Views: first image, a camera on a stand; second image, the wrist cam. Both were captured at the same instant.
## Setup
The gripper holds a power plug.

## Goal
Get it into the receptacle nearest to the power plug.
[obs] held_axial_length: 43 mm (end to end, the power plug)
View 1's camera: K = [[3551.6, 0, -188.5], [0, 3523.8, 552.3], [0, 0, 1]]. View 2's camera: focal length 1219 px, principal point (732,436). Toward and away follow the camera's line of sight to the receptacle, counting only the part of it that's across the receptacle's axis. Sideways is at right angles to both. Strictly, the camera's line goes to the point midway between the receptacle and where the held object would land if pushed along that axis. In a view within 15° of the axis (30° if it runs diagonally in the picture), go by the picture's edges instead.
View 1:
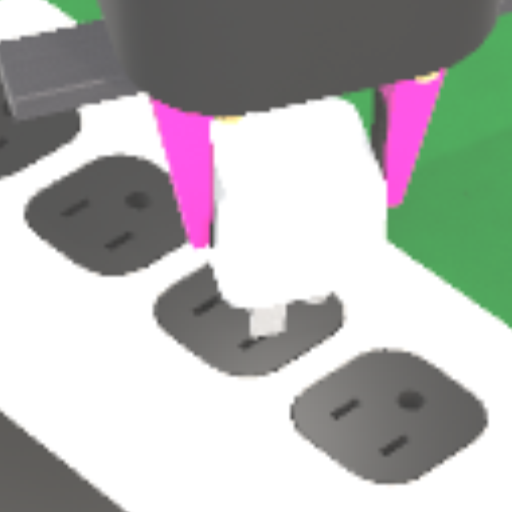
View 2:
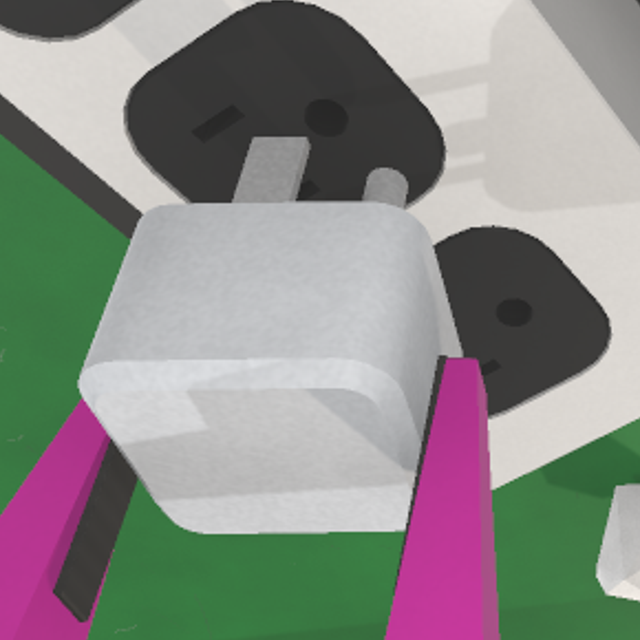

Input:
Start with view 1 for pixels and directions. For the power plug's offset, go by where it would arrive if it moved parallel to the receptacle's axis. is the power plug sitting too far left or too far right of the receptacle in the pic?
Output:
too far right
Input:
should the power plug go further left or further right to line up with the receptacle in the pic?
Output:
further left
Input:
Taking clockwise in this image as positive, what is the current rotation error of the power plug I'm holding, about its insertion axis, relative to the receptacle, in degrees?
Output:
+29°
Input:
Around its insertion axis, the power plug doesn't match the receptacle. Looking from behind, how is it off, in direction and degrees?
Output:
Clockwise by 29°
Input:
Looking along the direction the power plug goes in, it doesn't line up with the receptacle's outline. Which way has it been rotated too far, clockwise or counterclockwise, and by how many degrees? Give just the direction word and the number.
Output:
clockwise 29
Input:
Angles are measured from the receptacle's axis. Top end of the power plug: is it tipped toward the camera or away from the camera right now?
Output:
toward
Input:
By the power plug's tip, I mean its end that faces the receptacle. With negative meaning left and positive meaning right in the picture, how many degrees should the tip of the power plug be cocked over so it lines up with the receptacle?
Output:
-3°
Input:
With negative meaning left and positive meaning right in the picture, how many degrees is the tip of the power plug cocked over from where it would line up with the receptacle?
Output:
3°
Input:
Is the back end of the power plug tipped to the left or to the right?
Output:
left
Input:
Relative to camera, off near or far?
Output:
Near
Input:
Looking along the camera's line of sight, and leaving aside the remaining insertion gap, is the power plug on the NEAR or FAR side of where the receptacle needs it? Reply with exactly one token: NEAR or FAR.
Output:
NEAR
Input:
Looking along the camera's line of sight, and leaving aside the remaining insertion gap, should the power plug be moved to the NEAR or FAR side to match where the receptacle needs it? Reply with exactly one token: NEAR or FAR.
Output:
FAR
